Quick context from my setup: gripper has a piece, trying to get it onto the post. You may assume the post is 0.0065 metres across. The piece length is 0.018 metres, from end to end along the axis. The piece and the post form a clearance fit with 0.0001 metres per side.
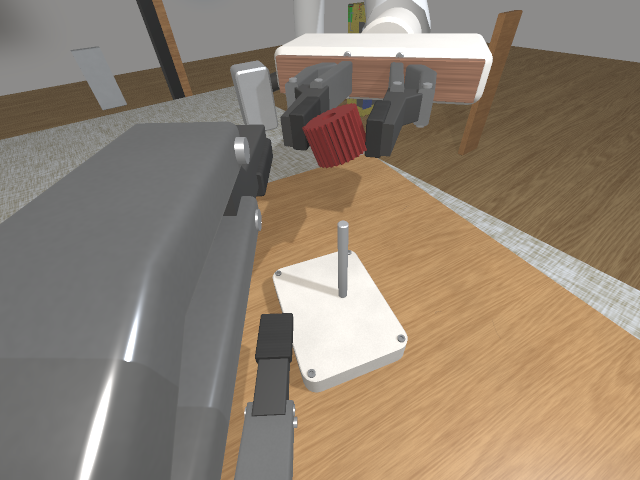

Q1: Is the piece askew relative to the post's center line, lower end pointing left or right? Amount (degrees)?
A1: Right, 20°
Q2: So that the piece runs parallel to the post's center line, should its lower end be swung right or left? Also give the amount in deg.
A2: Left, 20°
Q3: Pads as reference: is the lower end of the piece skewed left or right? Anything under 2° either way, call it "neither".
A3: Right
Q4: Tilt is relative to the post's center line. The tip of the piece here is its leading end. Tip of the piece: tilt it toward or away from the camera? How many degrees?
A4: Away, 7°
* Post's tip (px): [343, 223]
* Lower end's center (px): [343, 154]
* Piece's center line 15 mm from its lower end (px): [331, 123]
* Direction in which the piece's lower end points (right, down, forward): [0.38, 0.76, 0.53]
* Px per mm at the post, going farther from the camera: 1.1
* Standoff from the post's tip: 43.3 mm
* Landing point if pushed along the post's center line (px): [342, 224]
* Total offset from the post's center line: 0.7 mm
